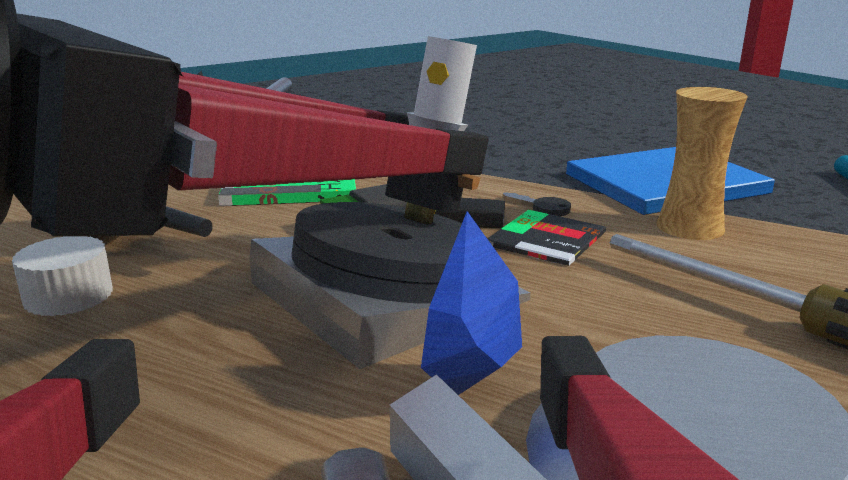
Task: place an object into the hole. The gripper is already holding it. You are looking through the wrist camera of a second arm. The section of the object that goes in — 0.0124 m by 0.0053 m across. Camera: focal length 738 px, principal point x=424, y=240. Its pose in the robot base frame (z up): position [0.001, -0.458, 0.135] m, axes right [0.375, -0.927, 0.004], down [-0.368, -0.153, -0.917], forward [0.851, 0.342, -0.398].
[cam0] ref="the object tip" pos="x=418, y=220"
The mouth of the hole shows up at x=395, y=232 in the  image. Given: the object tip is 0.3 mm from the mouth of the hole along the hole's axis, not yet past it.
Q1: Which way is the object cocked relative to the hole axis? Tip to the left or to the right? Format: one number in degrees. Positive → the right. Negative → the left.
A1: -1
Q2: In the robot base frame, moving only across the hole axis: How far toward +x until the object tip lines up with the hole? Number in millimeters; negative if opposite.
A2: -23.3
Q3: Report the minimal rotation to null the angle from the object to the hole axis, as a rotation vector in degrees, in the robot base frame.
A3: [0, -2, 0]
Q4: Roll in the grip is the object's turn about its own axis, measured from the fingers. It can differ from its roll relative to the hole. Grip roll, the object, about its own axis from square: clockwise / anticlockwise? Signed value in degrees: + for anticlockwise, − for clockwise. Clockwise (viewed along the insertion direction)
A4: +26
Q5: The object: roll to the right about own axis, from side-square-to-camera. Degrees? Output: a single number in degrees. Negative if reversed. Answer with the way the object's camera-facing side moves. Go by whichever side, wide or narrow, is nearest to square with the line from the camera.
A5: -23
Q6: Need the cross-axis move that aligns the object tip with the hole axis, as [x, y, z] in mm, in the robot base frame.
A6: [-23.3, -0.5, 4.1]
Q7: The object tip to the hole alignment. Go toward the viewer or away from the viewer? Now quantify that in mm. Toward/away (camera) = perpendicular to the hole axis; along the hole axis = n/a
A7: 22.4 mm toward
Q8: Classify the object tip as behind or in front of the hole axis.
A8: behind
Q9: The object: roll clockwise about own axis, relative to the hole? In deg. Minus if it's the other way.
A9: -26
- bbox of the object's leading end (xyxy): [404, 216, 431, 224]
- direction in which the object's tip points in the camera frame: [-0.18, 0.95, 0.24]
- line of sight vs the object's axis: 77 degrees
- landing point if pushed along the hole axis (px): x=418, y=221
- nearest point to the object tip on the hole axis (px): x=395, y=232
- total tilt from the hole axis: 2 degrees
